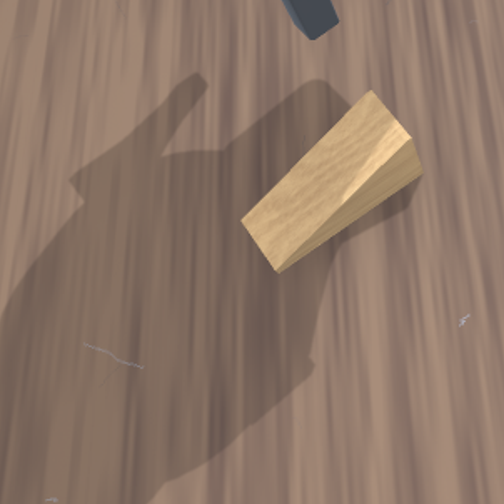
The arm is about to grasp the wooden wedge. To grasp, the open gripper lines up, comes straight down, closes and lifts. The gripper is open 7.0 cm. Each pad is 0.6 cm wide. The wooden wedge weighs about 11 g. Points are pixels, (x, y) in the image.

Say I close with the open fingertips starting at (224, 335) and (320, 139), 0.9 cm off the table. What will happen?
A finger catches its edge, and pushes it aside.
